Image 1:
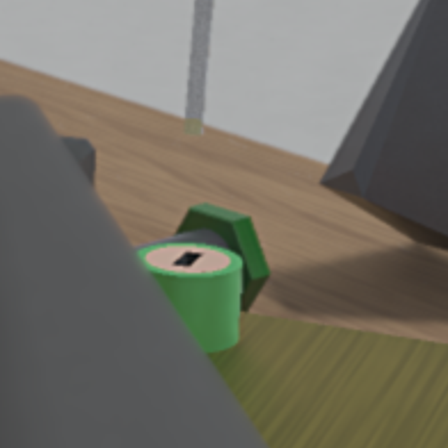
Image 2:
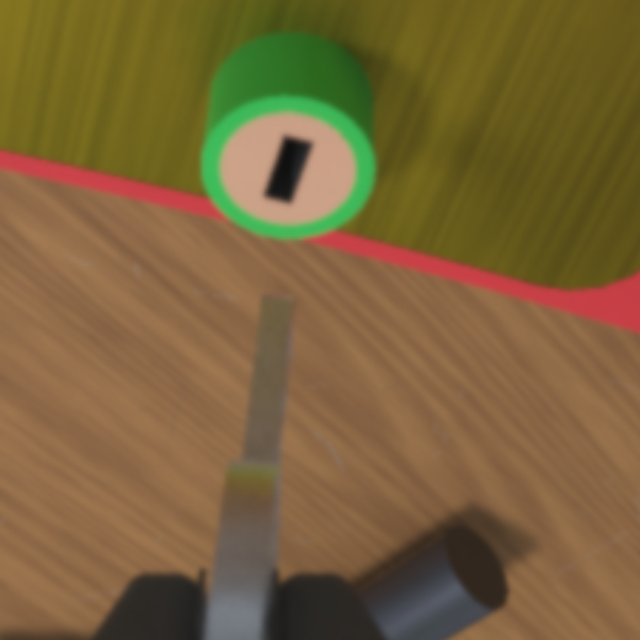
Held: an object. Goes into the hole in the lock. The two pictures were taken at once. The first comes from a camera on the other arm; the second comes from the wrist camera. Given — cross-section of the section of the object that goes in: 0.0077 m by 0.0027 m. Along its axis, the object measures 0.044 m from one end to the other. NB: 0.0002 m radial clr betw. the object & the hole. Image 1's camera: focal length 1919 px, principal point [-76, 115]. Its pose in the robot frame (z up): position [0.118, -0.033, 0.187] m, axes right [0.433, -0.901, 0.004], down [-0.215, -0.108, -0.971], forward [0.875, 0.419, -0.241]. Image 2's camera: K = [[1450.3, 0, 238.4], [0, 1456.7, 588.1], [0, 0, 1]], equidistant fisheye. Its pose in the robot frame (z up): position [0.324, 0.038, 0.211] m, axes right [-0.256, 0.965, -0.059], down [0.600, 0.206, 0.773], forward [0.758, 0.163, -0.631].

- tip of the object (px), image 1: [192, 134]
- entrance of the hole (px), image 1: [187, 259]
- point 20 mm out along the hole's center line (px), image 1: [192, 141]
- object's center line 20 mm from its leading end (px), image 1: [203, 10]
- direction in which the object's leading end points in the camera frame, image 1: [-0.07, 0.99, 0.13]
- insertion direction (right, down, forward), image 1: [0.00, 0.97, 0.24]
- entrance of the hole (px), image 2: [287, 169]
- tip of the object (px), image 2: [279, 303]
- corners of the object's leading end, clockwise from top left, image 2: [264, 293], [295, 295], [294, 313], [264, 311]
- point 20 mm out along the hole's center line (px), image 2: [280, 294]
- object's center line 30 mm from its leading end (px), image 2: [248, 586]
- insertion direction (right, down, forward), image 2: [0.06, -0.77, 0.63]
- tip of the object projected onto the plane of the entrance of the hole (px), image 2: [287, 170]
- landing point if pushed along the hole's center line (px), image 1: [188, 259]

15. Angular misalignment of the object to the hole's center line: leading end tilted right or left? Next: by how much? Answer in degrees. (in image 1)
left, 3 degrees

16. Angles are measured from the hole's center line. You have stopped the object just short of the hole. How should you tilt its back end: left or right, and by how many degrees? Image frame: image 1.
Left, 3°

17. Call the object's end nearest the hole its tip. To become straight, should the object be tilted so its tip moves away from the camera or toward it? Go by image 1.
It should be tilted so its tip moves away from the camera.

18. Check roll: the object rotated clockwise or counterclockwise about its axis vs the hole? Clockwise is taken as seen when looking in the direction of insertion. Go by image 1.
counterclockwise

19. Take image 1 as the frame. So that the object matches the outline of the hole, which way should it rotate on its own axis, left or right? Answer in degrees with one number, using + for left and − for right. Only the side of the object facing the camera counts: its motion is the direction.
15
